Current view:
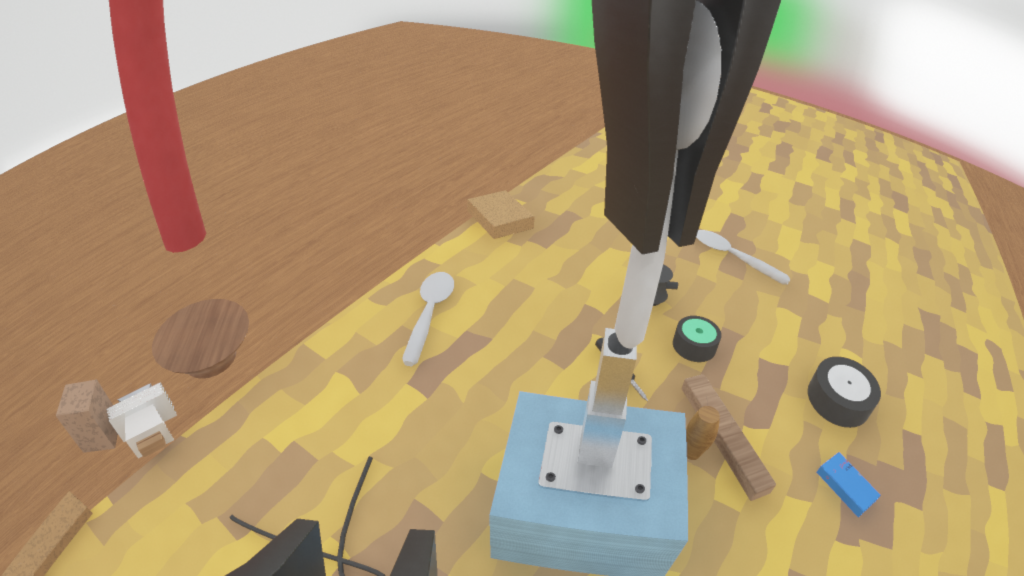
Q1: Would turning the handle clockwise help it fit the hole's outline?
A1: Yes.

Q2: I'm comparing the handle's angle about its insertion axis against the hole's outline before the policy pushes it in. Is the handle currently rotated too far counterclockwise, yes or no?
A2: Yes.

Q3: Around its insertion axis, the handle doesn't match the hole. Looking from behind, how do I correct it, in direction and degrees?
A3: Clockwise by 35°

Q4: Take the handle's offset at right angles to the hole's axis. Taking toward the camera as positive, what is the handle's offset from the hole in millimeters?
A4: 29.0 mm

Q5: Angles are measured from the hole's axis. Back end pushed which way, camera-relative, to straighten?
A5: Toward the camera.

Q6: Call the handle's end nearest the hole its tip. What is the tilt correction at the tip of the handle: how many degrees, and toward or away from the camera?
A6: 5° away from the camera
